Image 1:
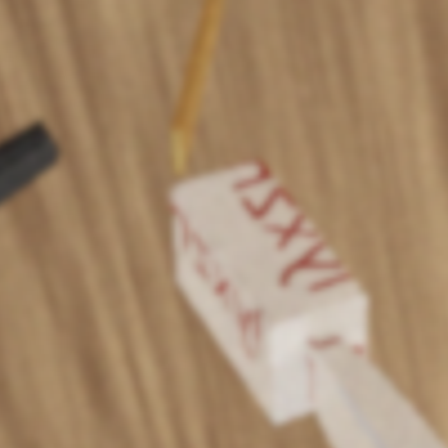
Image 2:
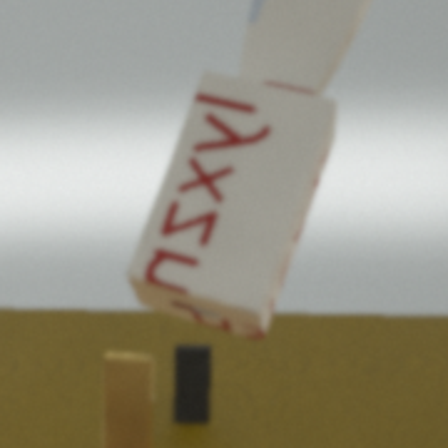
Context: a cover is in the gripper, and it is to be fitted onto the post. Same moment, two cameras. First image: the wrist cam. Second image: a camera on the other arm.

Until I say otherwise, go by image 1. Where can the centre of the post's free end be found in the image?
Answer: (176, 154)

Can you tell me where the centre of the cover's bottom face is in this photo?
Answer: (218, 221)

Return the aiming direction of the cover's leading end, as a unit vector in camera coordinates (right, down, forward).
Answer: [-0.50, -0.64, 0.58]

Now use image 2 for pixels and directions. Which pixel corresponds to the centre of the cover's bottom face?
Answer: (194, 309)

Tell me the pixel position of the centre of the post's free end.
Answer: (128, 354)

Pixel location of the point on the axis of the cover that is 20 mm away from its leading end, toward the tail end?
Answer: (258, 140)

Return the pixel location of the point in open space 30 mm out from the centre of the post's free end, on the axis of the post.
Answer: (129, 57)

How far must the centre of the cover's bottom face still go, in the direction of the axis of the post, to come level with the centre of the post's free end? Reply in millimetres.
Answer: 4.2 mm

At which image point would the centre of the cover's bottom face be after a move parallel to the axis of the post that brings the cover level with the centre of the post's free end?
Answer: (193, 347)

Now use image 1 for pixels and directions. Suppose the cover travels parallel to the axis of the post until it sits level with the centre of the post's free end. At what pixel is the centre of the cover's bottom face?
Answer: (222, 203)

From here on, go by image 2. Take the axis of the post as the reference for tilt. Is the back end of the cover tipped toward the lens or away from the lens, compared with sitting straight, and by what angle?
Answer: Away from the lens, 28°

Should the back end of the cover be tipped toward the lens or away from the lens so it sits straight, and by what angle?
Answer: Toward the lens, 28°

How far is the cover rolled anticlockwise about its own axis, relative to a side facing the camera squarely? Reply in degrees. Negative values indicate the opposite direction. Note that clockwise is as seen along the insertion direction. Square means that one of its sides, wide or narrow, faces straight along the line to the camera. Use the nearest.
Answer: -11

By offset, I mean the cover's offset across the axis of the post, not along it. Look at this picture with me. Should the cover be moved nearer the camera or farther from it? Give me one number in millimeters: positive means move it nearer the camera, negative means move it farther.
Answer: +3.2 mm

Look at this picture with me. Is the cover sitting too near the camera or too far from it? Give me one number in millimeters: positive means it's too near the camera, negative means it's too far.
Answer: -3.2 mm

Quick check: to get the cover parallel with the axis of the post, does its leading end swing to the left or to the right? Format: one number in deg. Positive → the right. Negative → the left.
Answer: +19

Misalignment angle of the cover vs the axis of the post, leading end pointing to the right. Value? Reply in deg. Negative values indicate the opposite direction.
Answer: -19

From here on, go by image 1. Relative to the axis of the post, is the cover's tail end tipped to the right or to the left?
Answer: right

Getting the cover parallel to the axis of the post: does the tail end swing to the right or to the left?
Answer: left
